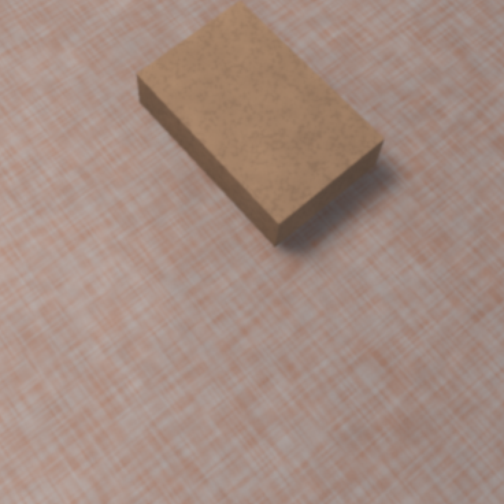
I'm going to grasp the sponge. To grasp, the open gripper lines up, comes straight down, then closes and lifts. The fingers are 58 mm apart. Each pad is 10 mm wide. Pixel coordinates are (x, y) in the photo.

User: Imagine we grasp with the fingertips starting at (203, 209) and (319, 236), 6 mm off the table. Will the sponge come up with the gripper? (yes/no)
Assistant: no
